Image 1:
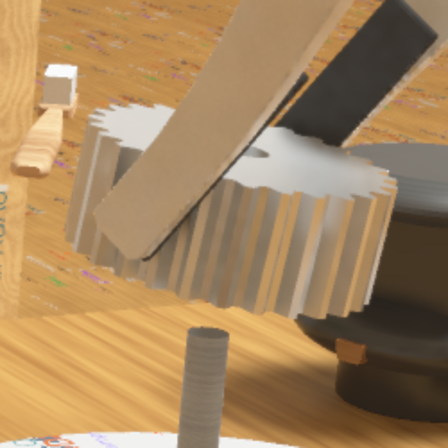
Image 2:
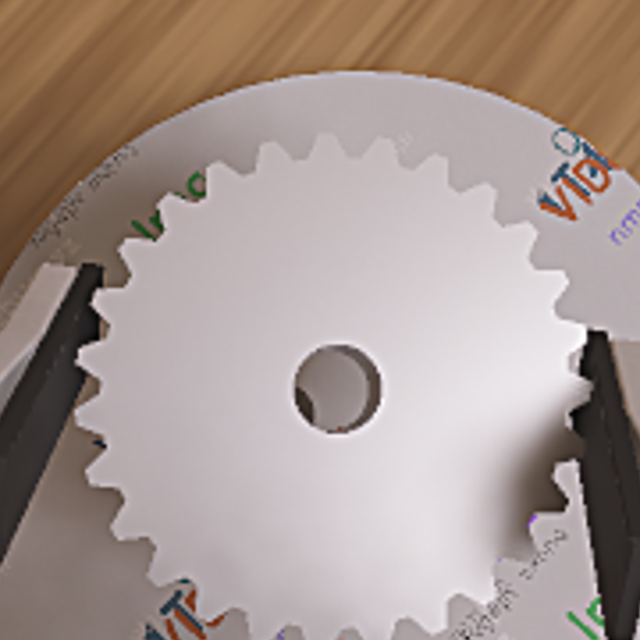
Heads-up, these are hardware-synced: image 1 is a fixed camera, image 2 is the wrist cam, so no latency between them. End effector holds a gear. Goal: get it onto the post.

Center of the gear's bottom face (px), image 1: [215, 264]
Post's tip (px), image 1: [208, 332]
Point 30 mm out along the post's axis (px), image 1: [224, 157]
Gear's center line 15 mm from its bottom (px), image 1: [235, 179]
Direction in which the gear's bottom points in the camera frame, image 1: [-0.20, 0.94, 0.27]
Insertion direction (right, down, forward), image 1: [-0.07, 0.96, 0.25]
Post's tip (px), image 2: [285, 413]
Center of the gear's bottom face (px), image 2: [328, 390]
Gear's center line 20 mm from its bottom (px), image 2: [337, 388]
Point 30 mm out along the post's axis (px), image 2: [281, 376]
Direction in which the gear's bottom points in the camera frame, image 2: [-0.09, 0.12, 0.99]
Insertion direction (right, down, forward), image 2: [-0.06, 0.25, 0.97]
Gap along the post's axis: 10 mm
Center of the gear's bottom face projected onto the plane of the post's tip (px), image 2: [327, 402]
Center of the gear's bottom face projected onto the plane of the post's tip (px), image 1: [210, 324]

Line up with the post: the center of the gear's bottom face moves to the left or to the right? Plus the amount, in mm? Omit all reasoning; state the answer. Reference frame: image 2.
Left, 5 mm

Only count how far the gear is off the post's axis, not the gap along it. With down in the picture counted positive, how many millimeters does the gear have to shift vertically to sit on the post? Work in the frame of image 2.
1 mm

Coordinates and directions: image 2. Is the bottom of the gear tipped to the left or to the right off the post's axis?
Left

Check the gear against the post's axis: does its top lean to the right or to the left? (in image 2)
Right

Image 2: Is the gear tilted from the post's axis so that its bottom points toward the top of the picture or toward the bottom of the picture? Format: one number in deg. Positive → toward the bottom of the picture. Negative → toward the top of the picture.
-7

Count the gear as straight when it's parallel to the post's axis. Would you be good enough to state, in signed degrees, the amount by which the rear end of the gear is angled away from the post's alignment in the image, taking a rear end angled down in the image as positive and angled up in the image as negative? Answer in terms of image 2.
+7°

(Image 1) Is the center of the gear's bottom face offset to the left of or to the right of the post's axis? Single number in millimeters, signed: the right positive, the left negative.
0
